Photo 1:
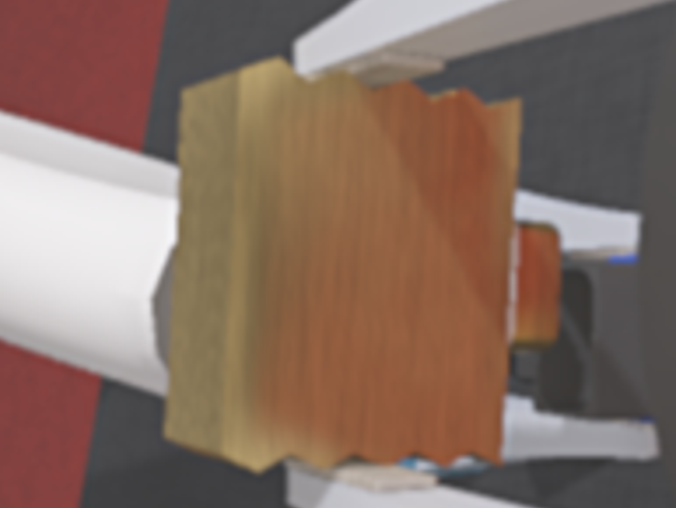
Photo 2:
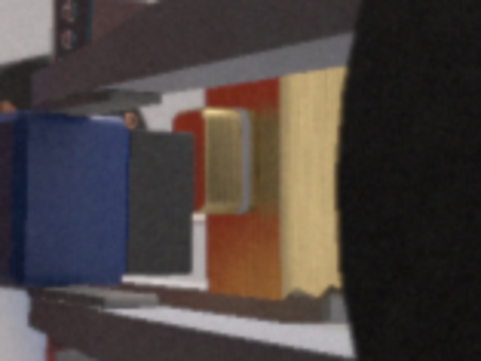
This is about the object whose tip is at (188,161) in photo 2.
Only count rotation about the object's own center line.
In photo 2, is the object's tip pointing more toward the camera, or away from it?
toward
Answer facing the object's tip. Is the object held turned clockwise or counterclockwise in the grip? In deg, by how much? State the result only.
0 deg
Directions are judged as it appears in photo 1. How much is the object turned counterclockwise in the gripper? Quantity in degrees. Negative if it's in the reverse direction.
0
